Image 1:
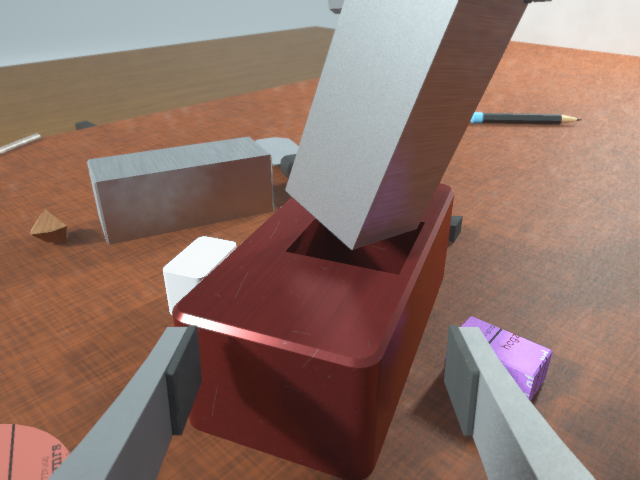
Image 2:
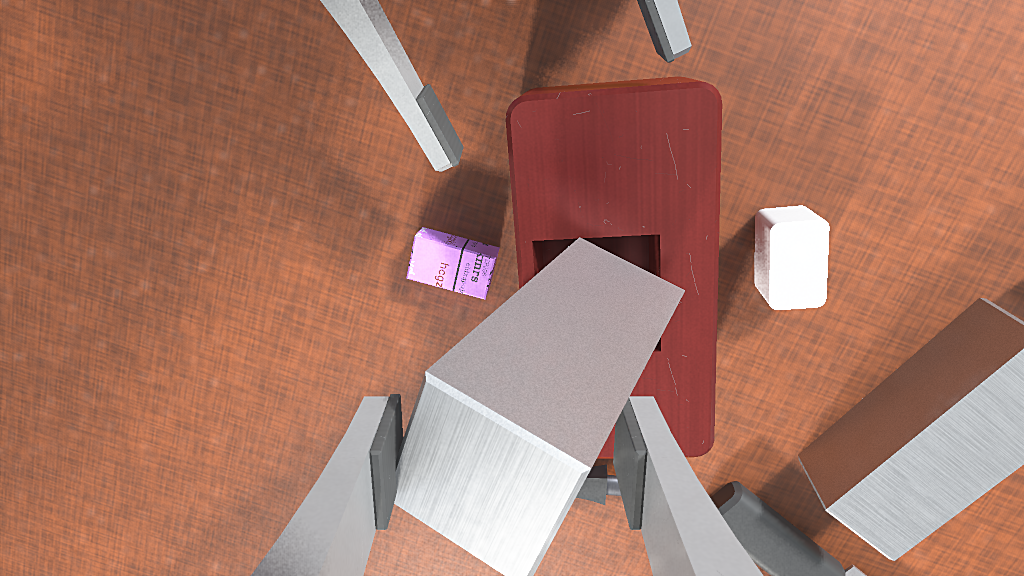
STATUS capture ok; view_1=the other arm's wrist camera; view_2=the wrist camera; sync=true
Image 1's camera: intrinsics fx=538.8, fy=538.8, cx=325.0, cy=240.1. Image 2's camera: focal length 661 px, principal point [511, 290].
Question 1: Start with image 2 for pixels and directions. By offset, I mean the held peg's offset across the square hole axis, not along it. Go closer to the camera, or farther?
Closer.
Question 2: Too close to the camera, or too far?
Too far.
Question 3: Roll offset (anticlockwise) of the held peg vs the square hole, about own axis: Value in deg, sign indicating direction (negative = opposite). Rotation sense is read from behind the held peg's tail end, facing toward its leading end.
-25.3
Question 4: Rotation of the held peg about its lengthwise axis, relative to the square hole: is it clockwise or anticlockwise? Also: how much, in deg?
Clockwise, 25.3°
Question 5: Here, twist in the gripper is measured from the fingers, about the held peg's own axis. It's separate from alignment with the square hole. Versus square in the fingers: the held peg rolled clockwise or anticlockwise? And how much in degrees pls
Clockwise, 20.1°
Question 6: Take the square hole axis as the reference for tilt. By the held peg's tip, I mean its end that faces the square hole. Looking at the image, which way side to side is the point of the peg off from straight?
Right
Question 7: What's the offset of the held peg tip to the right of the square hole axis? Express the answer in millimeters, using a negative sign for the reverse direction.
3.2
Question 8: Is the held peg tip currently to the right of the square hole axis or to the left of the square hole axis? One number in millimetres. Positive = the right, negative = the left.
3.2
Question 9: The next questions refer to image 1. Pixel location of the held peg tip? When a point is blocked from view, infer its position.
[351, 212]
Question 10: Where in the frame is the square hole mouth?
[358, 236]
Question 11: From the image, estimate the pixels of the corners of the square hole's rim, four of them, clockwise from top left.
[326, 205], [425, 222], [398, 274], [285, 251]
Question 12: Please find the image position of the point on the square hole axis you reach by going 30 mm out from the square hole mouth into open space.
[362, 151]
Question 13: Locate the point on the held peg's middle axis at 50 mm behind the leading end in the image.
[408, 69]
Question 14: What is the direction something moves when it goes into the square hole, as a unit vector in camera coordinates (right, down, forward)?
[-0.01, 0.88, 0.48]
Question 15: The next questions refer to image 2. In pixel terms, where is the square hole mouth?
[597, 297]
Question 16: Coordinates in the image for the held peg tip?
[609, 309]
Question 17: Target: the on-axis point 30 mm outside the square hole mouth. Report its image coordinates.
[600, 337]
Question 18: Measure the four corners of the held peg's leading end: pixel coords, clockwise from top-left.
[582, 241], [680, 290], [635, 374], [546, 326]
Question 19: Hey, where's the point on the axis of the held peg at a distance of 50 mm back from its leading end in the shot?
[548, 390]
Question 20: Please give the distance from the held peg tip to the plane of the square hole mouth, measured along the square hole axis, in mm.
7.8 mm
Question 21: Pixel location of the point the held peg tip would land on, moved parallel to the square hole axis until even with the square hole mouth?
[608, 299]
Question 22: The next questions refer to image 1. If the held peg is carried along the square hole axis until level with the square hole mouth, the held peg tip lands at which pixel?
[350, 233]
